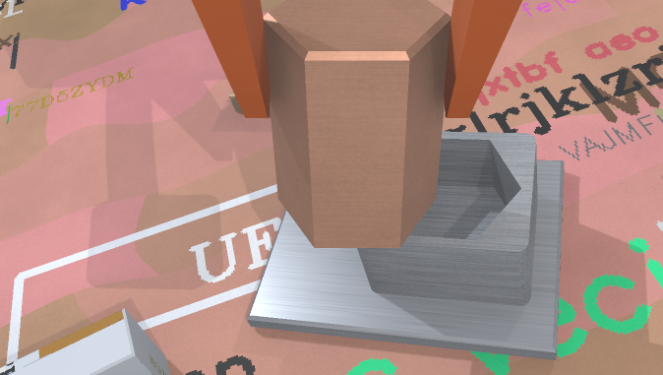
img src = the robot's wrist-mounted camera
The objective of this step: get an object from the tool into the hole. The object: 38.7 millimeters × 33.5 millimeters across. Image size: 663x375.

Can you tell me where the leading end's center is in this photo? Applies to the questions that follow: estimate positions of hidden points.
(357, 202)
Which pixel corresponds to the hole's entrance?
(446, 185)
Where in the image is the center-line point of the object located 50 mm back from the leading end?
(357, 18)
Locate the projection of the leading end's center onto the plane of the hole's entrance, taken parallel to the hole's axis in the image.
(366, 232)
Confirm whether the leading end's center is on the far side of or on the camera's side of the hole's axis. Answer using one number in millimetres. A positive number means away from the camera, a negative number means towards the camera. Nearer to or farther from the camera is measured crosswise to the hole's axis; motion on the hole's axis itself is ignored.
-9.4
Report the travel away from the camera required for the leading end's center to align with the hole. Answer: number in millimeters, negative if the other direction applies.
9.4
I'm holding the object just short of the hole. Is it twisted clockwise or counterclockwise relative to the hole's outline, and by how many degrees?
Counterclockwise, 14 degrees.
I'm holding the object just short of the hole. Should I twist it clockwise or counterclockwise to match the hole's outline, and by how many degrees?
Clockwise, 14 degrees.
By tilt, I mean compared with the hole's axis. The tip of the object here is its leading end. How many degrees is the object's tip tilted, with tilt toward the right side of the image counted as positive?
-12°
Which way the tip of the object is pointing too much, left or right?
It points too much to the left.
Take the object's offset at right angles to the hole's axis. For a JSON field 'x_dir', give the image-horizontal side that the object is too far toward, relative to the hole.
left
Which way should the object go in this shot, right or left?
It should go right.
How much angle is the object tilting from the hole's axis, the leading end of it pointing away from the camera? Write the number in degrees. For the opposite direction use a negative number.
-8
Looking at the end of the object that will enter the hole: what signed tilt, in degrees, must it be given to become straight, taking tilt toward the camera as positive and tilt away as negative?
-8°
